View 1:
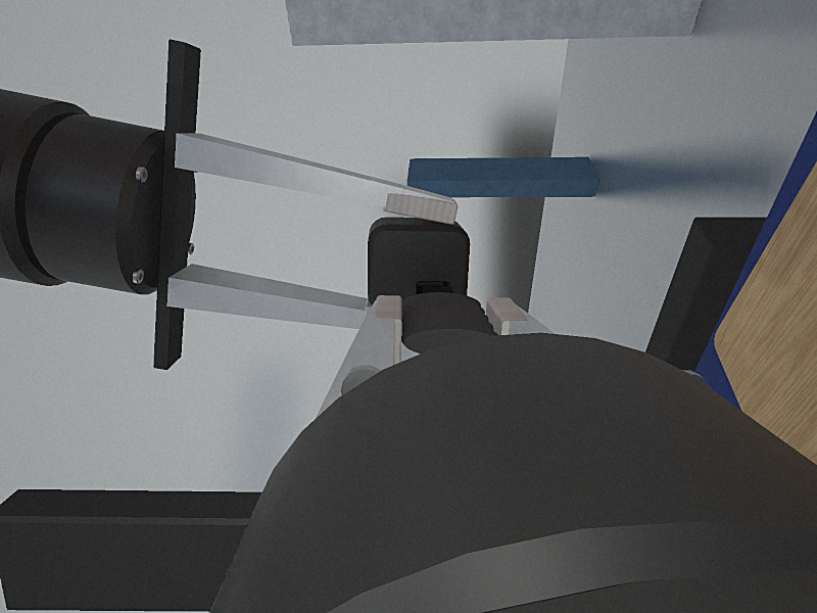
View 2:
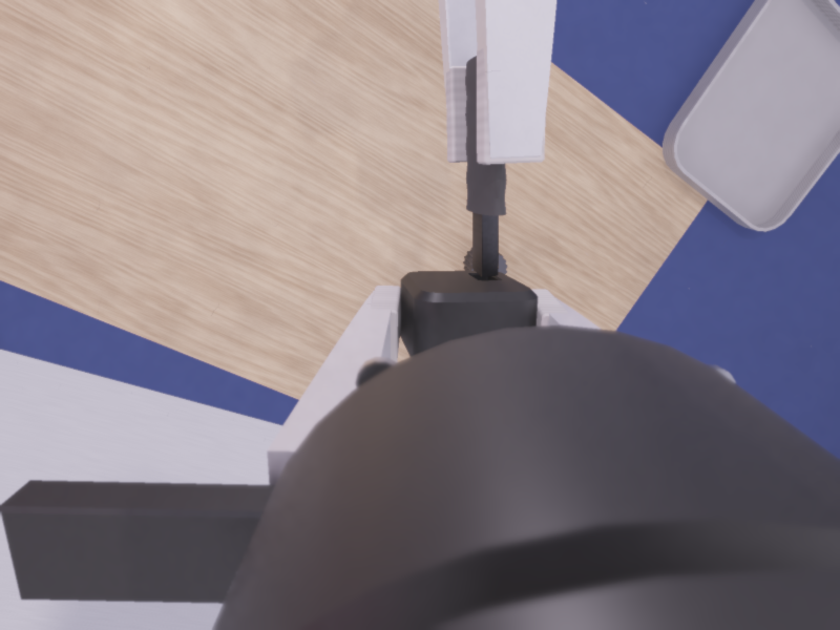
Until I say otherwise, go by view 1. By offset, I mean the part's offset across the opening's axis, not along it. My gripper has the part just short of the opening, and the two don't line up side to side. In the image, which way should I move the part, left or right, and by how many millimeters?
Left, 1 mm
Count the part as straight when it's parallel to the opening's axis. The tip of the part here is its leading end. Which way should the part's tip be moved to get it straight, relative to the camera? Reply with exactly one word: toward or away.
toward
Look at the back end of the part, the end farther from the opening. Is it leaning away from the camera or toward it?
Toward it
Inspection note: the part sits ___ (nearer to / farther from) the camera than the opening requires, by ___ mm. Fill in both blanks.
Farther from, 1 mm
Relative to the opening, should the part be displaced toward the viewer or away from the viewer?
Toward the viewer
